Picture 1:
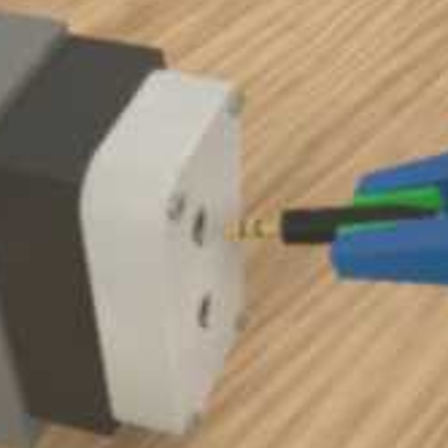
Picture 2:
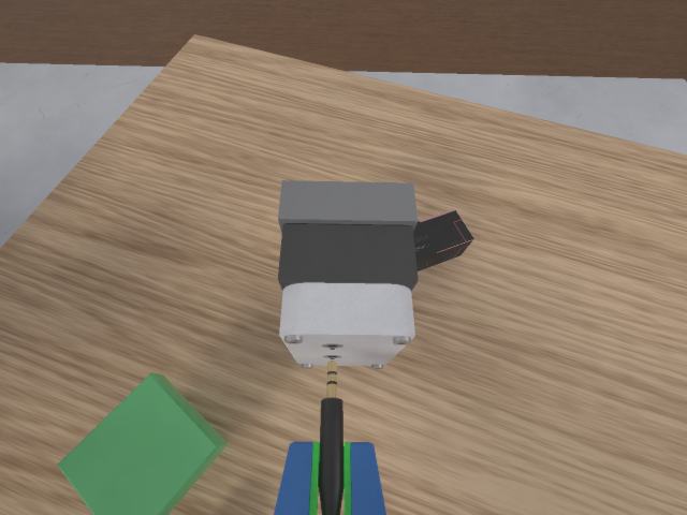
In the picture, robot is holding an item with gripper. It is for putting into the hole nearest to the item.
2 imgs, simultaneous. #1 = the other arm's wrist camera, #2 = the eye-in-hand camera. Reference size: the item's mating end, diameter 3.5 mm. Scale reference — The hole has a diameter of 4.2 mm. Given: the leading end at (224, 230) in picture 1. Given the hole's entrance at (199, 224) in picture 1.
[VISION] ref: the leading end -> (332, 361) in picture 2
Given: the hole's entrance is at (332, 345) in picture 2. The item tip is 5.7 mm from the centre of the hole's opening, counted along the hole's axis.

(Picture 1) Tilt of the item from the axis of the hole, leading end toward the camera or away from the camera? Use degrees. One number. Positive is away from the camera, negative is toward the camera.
+11

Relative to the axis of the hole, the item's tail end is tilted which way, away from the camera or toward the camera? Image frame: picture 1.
toward

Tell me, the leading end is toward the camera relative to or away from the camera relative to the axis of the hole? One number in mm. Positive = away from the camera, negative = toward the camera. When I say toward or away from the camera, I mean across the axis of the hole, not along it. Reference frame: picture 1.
+0.1

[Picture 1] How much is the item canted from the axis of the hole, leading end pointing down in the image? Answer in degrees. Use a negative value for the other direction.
+12

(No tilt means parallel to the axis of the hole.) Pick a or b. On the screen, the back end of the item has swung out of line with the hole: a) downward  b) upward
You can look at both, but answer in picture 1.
b
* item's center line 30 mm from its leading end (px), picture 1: (362, 224)
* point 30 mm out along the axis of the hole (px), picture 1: (337, 253)
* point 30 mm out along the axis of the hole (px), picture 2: (331, 437)
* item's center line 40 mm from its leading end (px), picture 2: (331, 496)
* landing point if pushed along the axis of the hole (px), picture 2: (332, 346)
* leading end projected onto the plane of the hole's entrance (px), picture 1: (199, 224)

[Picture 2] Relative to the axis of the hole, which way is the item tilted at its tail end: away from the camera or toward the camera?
toward

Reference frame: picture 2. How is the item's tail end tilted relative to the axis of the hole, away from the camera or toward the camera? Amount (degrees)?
toward, 17°
